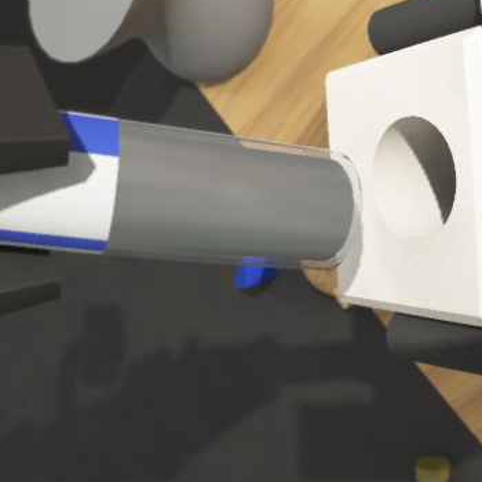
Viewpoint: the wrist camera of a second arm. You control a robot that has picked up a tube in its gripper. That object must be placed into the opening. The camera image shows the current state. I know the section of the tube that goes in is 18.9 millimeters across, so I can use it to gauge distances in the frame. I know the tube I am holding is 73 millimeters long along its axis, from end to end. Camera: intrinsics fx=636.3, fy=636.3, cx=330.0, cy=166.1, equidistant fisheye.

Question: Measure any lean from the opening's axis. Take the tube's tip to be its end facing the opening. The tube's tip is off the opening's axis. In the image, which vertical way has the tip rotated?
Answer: Down
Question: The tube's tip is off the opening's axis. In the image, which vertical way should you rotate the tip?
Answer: Up
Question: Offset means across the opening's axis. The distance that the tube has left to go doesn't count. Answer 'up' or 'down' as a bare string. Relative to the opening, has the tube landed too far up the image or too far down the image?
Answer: down
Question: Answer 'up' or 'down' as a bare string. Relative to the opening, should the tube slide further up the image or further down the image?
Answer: up
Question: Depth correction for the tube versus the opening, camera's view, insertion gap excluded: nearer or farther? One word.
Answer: nearer
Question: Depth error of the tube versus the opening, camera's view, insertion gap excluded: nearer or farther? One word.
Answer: farther
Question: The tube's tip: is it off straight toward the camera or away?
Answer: Toward, by 7°.
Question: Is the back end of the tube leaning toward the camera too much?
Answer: No
